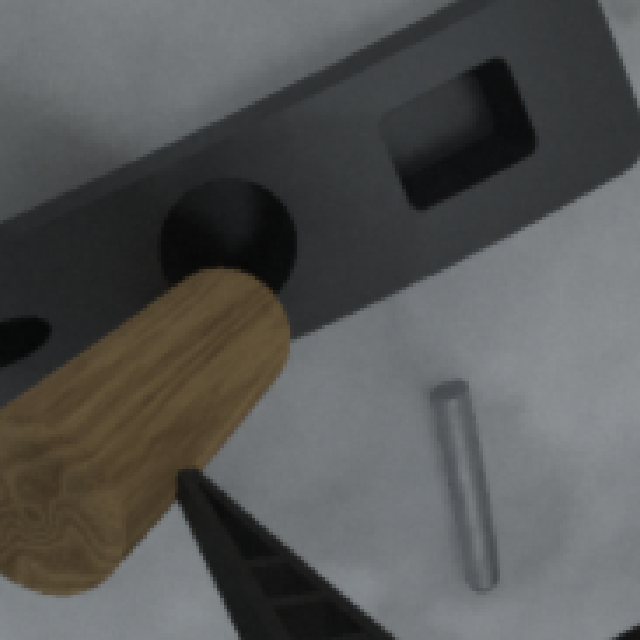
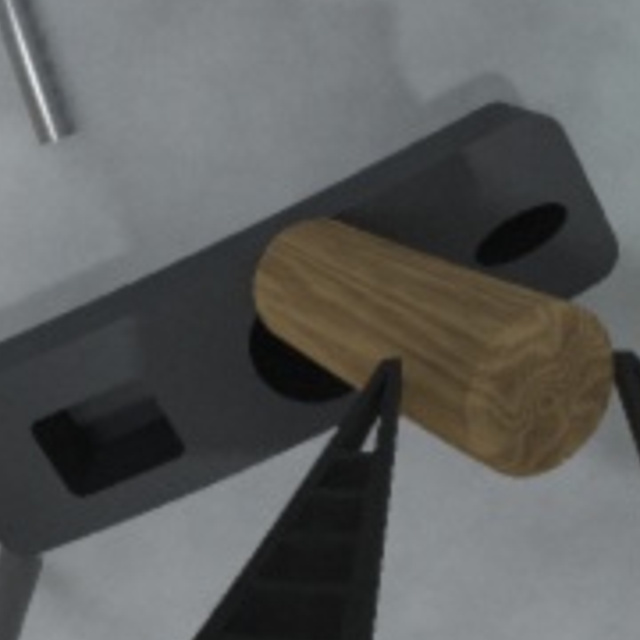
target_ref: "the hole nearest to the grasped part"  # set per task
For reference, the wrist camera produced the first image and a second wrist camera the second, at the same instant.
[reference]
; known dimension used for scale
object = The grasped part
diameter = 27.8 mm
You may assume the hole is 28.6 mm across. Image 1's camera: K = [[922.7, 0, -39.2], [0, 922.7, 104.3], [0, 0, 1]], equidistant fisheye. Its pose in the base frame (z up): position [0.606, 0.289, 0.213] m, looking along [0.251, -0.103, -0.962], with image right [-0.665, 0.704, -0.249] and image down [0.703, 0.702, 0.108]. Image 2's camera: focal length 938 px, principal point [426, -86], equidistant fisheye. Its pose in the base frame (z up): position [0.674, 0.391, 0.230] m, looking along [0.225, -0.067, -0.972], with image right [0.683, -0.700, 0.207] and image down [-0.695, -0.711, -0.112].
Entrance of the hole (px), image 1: [228, 247]
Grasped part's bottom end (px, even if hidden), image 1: [227, 331]
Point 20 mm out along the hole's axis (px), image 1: [231, 276]
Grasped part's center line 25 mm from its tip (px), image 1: [181, 376]
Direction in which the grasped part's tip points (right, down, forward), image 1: [0.58, -0.11, 0.81]
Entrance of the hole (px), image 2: [313, 345]
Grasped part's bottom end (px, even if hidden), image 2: [311, 280]
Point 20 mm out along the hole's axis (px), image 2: [323, 378]
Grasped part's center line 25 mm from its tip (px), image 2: [369, 310]
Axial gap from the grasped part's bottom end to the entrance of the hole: 4.4 mm
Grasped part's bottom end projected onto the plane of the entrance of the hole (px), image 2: [309, 275]
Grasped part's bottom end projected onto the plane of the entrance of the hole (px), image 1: [227, 324]
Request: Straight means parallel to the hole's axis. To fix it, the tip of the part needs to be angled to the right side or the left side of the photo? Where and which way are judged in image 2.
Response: It needs to be angled to the right side.
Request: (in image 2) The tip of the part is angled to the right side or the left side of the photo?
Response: It is angled to the left side.
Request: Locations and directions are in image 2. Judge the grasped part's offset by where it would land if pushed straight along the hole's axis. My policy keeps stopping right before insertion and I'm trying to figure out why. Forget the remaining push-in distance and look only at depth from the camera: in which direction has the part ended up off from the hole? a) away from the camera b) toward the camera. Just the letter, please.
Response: b
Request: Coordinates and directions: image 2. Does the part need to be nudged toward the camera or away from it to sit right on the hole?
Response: Away from it
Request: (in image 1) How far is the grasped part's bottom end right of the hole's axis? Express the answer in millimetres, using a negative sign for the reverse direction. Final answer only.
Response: -1.7
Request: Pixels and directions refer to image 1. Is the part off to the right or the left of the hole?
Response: It's off to the left.
